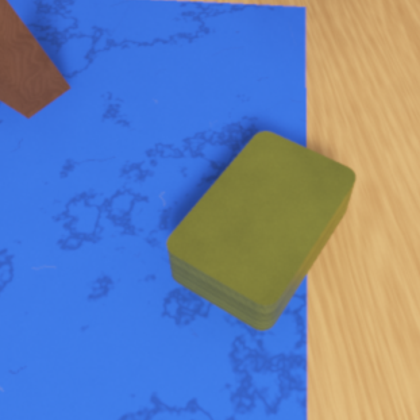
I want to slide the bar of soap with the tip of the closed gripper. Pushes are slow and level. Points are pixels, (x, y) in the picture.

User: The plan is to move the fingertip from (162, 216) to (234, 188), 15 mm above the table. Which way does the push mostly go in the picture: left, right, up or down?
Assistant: right

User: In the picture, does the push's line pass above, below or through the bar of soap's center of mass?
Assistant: Above it

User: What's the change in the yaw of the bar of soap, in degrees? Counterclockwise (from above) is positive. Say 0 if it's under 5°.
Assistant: -15
